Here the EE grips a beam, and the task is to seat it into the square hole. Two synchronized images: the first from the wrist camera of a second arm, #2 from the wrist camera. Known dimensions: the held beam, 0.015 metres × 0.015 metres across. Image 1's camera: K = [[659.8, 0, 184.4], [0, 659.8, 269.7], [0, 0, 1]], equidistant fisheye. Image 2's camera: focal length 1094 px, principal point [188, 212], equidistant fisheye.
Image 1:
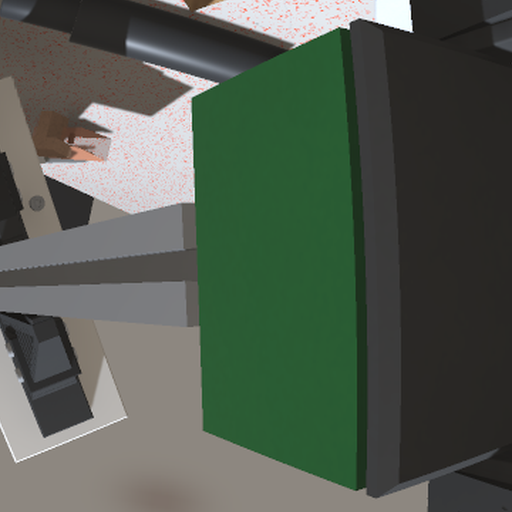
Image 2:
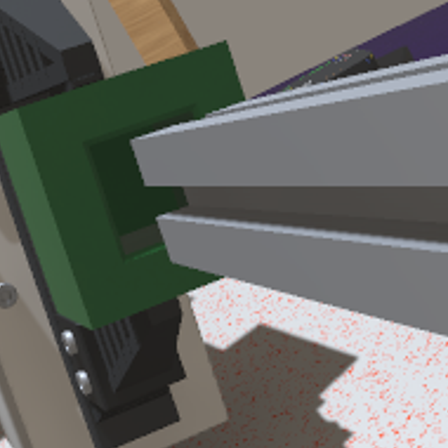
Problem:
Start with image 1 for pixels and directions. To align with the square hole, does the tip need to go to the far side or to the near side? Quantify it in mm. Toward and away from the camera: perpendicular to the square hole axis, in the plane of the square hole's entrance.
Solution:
0.0 mm
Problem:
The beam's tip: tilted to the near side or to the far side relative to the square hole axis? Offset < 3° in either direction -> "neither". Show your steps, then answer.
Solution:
Tip at [234, 263]
50 mm back along its center line: [81, 274]
If it were straight, that would be at [98, 268]
The difference has a component of 18.1 px to the near side
At about 4.87 px/mm, that's 18.1 / 4.87 = 3.7 mm
Its tail end leans asin(3.7 / 50) = 4° that way, so its tip points to the far side
Answer: Far side
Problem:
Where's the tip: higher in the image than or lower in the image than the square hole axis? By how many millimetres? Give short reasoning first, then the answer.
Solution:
Tip at [234, 263], square hole at [328, 259]
Gap along the axis ≈ 18.4 mm
Pushed straight in, it lands at [328, 259]
Its miss has a component of 0.1 px toward the bottom of the picture
Scale that way ≈ 9.73 px/mm
Offset = 0.1 / 9.73 = 0.0 mm
Answer: 0.0 mm
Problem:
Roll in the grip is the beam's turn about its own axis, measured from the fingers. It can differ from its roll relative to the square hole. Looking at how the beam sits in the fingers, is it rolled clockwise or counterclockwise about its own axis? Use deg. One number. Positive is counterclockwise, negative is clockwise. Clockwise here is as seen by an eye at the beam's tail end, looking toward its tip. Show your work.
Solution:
Across its tip, its midline runs from [232, 204] to [237, 322]
Square in the fingers, that would run from [217, 206] to [251, 318]
So it's rolled about 18° counterclockwise
Answer: +18
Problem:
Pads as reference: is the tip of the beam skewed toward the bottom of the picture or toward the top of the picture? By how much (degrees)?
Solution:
0°
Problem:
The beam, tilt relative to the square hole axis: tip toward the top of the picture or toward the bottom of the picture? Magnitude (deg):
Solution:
Up, 1°
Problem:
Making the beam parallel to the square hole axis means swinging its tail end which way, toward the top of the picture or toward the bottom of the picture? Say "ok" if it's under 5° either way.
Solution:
ok
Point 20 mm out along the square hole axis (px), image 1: [228, 263]
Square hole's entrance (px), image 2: [160, 182]
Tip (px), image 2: [209, 180]
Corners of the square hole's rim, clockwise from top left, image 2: [90, 145], [194, 110], [228, 216], [127, 255]
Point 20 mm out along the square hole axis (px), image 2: [214, 180]
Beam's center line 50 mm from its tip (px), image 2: [395, 178]
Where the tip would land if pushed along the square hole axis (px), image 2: [160, 181]
